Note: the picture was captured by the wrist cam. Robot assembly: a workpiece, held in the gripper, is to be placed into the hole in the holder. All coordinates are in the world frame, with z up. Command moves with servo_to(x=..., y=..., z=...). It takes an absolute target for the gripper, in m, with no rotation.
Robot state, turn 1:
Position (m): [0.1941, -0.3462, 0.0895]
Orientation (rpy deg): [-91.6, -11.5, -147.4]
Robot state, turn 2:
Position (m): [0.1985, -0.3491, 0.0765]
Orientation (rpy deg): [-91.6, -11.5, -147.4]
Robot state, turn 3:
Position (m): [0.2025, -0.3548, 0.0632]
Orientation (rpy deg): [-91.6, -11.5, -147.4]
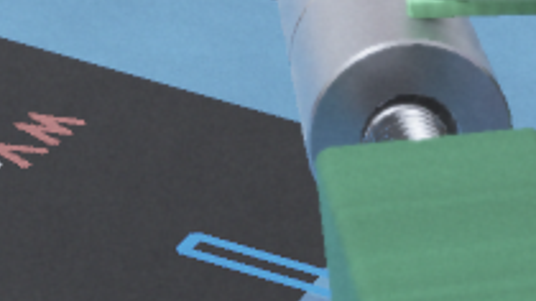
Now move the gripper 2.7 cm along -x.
servo_to(x=0.1755, y=-0.3548, z=0.0632)
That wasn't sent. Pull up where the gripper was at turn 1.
[0.1941, -0.3462, 0.0895]
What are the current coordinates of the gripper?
[0.2025, -0.3548, 0.0632]
